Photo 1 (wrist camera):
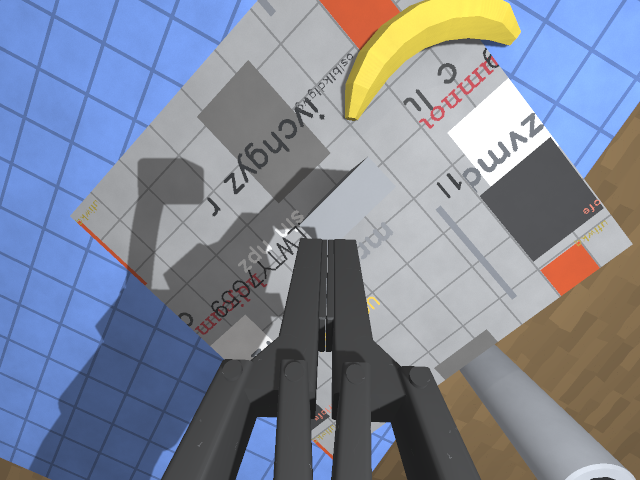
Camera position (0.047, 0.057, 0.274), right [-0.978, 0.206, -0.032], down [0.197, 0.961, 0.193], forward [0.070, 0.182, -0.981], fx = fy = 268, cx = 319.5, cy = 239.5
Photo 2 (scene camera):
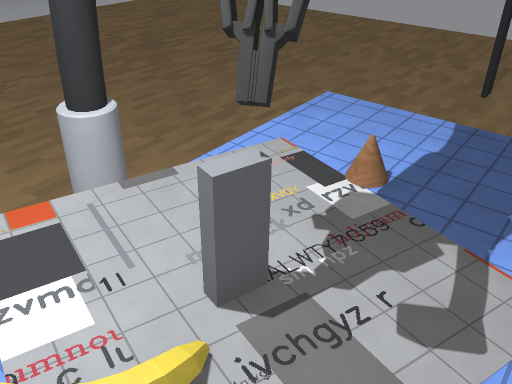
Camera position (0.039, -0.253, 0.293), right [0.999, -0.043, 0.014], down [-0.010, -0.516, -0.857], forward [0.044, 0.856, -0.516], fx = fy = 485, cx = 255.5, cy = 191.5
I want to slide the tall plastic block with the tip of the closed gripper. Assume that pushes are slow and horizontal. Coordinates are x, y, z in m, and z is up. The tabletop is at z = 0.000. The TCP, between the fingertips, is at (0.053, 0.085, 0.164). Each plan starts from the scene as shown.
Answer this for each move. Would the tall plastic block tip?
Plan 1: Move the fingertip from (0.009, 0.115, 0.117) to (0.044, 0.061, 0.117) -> Yes
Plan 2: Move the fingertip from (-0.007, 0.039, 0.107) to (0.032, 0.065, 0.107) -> Yes
